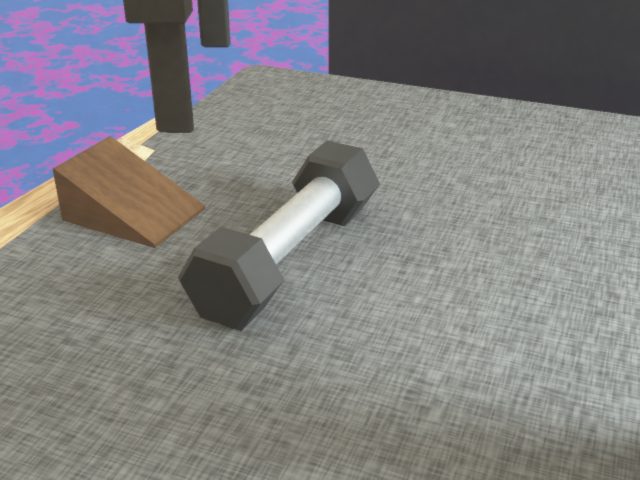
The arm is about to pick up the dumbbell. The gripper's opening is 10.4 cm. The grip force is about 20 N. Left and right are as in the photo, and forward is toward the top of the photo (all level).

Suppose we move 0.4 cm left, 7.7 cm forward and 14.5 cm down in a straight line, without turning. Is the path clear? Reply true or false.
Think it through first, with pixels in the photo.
Path of the gripper's tip: (198, 84) to (224, 255)
Height above the table: 14.8 cm to 0.3 cm
After 12.1 cm, a finger hits the dumbbell at (215, 265).
Answer: false
